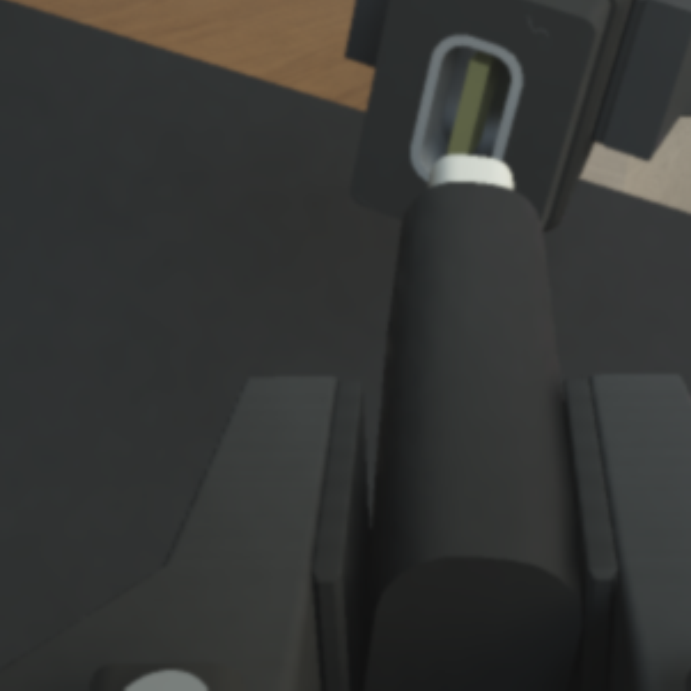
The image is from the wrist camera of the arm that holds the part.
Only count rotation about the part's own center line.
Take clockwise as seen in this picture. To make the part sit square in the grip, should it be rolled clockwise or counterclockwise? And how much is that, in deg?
8.0° counterclockwise

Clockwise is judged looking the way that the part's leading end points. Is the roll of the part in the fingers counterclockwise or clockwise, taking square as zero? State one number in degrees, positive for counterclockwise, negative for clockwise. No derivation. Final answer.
-8.0

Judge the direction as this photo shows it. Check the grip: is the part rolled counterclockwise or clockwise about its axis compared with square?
Clockwise

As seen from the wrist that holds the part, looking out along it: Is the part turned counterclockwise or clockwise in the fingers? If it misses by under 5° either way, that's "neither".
Clockwise
